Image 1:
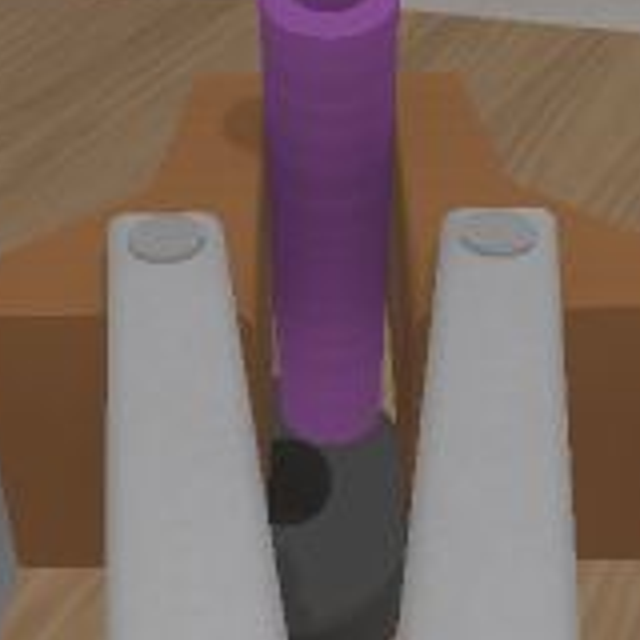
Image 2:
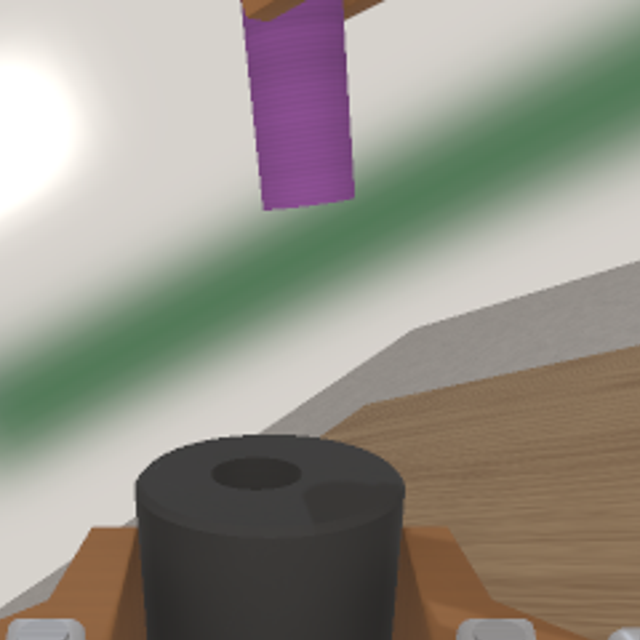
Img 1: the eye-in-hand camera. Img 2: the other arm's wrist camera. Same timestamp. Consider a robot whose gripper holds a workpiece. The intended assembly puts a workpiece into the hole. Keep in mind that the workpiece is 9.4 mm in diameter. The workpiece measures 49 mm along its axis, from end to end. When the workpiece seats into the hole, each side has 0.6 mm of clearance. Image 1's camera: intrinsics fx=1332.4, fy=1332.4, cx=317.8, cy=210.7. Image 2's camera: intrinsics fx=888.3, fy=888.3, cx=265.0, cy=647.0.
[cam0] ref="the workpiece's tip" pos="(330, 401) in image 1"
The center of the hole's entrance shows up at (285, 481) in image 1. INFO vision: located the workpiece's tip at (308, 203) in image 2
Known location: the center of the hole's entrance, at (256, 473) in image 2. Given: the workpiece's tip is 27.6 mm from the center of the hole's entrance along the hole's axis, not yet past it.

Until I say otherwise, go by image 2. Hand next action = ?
Swing the workpiece's rear end 6.8° right and 2.9° toward the camera, pivoting on its leading end. Move the workpiece 5.4 mm left and 3.3 mm toward the camera. Then push it straight in.

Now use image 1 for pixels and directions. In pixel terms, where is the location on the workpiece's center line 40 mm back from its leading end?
(329, 86)

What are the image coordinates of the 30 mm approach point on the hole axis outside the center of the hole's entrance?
(275, 353)

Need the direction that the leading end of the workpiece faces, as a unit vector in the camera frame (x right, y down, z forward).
[0.01, 0.67, 0.75]

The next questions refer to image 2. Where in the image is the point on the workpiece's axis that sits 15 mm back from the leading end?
(293, 26)

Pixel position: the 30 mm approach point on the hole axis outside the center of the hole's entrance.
(254, 179)

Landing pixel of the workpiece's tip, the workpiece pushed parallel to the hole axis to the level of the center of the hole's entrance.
(302, 463)

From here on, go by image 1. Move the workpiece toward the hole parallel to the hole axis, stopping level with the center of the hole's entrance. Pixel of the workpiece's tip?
(331, 513)
